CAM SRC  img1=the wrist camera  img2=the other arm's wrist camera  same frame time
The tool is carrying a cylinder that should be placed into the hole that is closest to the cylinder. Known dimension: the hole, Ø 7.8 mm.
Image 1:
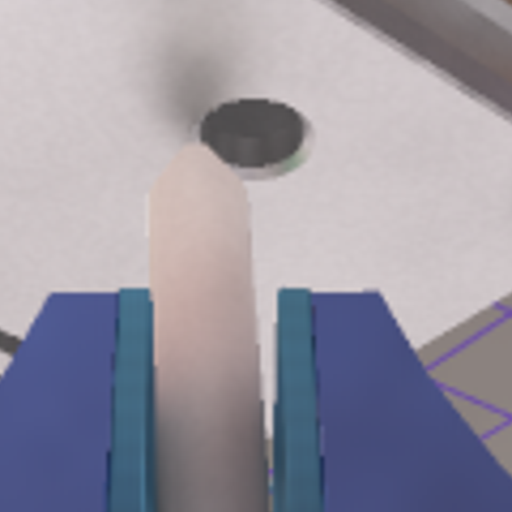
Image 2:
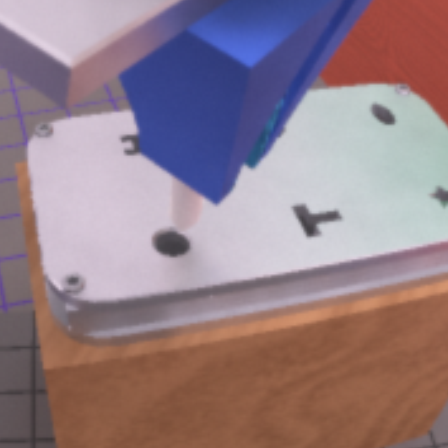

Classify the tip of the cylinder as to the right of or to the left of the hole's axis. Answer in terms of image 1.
Left

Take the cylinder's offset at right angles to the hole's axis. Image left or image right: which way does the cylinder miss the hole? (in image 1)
Image left

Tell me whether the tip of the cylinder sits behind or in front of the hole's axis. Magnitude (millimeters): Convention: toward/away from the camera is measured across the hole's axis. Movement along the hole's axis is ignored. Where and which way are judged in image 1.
0 mm

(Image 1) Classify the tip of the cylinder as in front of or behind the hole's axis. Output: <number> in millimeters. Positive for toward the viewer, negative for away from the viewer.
0

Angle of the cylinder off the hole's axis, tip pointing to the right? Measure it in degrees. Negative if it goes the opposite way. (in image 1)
-2

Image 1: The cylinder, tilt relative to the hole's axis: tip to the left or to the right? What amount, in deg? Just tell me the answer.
2° left

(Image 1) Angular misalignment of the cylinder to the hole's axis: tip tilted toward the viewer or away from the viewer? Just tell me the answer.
Away

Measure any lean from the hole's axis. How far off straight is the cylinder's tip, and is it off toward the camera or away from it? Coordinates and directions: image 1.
5°, away from the camera
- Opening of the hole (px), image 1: (252, 141)
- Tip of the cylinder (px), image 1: (195, 156)
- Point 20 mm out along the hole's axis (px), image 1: (257, 373)
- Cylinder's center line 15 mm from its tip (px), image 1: (203, 316)
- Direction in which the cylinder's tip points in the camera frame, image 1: [-0.03, -0.75, 0.67]
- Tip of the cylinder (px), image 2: (182, 226)
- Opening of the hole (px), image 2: (172, 241)
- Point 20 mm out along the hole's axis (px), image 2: (176, 171)
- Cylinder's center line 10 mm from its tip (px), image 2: (187, 195)
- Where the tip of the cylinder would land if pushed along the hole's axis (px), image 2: (182, 230)
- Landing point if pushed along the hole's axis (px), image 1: (195, 142)
